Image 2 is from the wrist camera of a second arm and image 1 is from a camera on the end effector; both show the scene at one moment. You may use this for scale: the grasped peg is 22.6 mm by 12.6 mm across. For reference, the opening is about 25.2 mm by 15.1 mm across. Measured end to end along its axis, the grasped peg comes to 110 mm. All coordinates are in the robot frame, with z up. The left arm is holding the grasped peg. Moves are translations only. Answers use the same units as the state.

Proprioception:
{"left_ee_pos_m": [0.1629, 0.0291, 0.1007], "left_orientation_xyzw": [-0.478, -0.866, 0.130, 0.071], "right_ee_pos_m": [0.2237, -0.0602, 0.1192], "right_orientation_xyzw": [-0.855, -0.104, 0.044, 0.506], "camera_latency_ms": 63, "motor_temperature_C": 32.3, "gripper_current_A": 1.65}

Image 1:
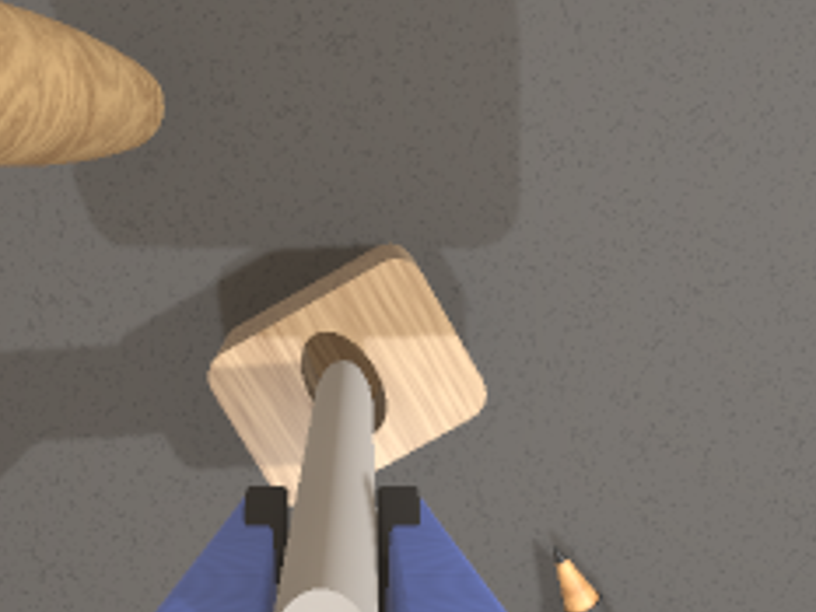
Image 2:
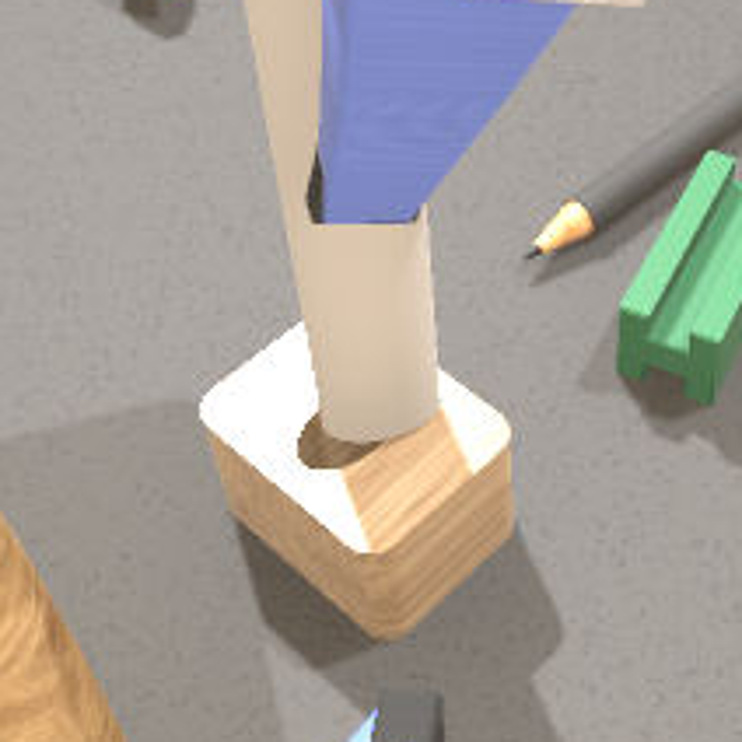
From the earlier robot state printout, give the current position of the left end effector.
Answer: [0.1629, 0.0291, 0.1007]

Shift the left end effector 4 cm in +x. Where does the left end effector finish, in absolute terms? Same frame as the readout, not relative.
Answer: [0.2029, 0.0291, 0.1007]

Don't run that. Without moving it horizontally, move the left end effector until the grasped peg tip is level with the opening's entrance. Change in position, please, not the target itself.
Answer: [0.0000, 0.0000, -0.0016]
